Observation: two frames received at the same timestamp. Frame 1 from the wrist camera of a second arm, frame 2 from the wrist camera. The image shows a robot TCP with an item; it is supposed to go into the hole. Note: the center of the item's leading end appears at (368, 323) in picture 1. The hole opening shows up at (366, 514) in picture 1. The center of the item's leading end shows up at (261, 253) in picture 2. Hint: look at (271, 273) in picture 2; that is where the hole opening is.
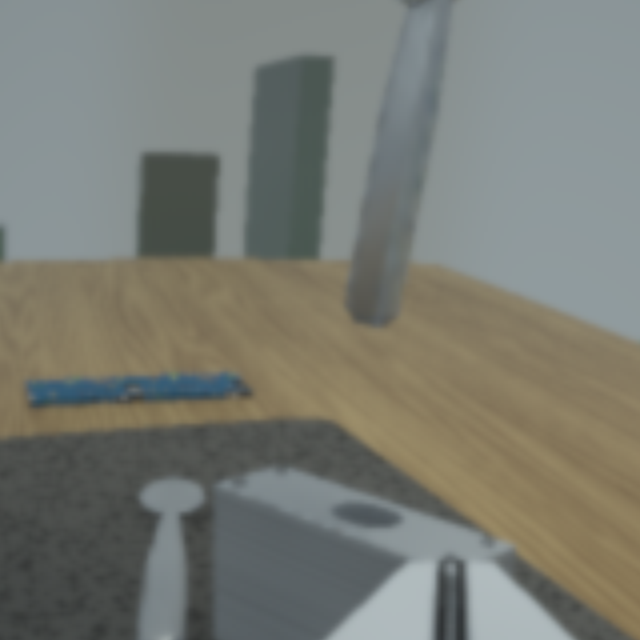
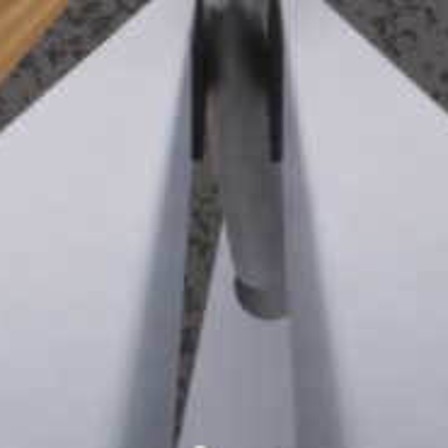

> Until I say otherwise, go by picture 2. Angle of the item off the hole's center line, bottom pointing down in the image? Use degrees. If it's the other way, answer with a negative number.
5

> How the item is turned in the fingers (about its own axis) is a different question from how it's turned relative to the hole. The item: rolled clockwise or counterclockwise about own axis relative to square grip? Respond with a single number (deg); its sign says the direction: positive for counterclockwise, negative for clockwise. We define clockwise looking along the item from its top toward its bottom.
0

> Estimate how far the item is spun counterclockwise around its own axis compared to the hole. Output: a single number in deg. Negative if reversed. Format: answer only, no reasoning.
11

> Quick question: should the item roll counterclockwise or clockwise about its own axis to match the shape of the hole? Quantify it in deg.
11° clockwise

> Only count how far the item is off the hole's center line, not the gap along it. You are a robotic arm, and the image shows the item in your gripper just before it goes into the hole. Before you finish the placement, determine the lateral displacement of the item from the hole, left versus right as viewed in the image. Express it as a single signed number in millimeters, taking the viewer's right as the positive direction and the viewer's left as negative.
-3.5 mm

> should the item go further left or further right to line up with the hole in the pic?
further right

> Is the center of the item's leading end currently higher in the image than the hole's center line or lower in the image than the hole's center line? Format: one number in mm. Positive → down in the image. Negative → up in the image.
5.4

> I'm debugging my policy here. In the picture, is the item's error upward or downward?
Downward

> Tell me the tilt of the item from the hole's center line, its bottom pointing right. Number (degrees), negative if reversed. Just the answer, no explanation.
3

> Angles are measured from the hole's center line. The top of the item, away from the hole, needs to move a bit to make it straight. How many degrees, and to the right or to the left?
3° to the right
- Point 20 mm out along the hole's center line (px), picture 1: (371, 447)
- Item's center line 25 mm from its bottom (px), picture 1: (385, 234)
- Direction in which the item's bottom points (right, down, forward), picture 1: [-0.19, 0.92, 0.34]
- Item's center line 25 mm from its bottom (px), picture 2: (256, 213)
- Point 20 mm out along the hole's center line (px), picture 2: (273, 257)
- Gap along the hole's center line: 53.6 mm
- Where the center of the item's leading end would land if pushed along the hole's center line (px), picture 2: (256, 296)
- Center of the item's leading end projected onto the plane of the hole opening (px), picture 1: (356, 507)

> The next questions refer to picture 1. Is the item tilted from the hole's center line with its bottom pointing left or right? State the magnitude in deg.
6° left

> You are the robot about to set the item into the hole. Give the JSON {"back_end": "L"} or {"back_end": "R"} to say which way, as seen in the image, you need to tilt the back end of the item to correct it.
{"back_end": "L"}

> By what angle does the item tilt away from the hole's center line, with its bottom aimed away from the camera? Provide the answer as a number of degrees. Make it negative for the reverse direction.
0

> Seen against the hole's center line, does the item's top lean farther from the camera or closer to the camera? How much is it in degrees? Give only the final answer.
0°
